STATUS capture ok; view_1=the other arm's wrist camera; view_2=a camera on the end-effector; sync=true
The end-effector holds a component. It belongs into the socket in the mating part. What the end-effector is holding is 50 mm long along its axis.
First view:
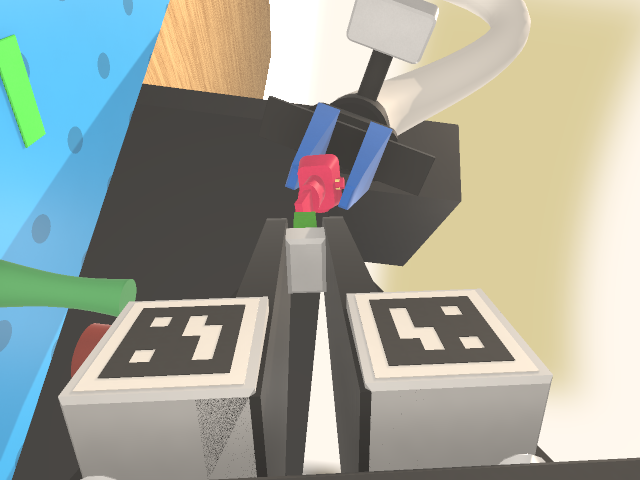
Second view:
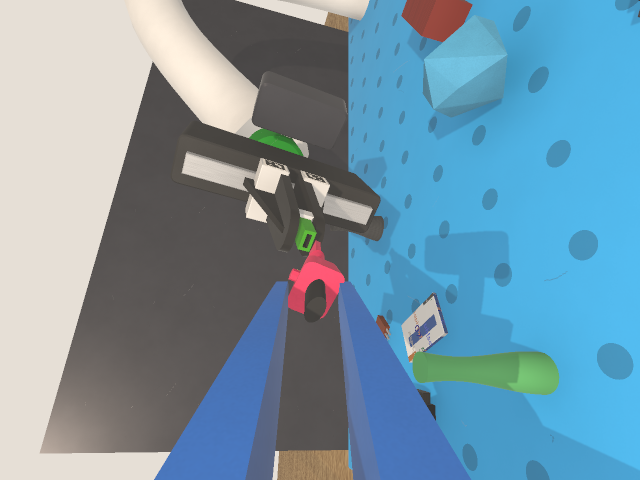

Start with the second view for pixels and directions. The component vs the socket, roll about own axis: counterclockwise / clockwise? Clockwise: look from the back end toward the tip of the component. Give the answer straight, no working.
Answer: Clockwise
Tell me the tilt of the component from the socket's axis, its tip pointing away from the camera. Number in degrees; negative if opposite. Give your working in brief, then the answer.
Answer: Tip at [314, 247]
30 mm back along its center line: [315, 279]
If it were straight, that would be at [330, 284]
The difference has a component of 9.5 px toward the camera
At about 2.23 px/mm, that's 9.5 / 2.23 = 4.3 mm
Its back end leans asin(4.3 / 30) = 8° that way, so its tip points away from the camera
Final answer: +8
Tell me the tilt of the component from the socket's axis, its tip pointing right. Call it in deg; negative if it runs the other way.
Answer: +9
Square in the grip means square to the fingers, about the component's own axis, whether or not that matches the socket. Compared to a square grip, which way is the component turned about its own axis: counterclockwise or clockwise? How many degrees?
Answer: Clockwise, 25 degrees
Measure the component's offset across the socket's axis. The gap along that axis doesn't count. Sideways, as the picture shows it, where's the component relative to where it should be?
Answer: Too far right
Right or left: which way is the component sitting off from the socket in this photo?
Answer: right
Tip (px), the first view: [299, 214]
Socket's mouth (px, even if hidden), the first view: [305, 229]
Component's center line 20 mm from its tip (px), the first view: [312, 195]
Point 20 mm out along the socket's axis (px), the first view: [304, 207]
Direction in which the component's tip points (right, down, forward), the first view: [-0.17, 0.37, -0.92]
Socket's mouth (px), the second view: [307, 241]
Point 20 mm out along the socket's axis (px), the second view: [315, 262]
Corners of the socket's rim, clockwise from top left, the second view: [307, 233], [312, 235], [307, 248], [302, 247]
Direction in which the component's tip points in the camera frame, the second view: [-0.02, -0.37, 0.93]
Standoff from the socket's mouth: 8.7 mm
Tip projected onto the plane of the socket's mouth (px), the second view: [311, 238]
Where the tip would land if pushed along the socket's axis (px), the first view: [299, 224]
